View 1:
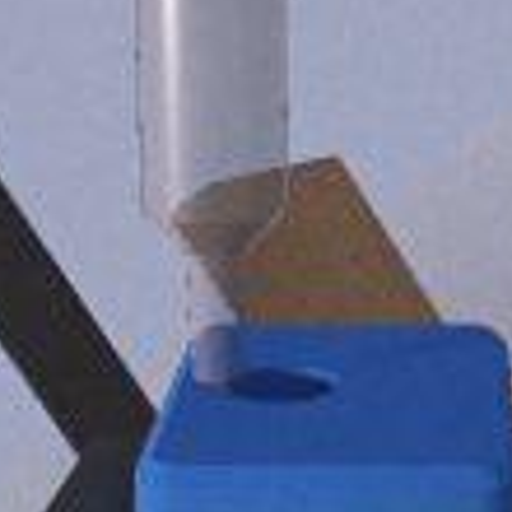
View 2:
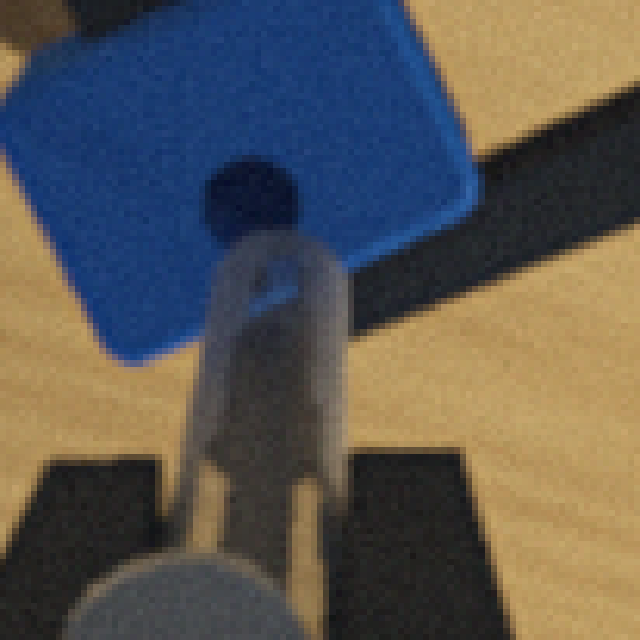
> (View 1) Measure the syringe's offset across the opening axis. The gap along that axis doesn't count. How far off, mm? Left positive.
4.4 mm
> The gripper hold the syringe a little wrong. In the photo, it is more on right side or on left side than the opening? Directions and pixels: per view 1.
Left side
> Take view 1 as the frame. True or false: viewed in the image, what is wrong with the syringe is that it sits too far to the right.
False
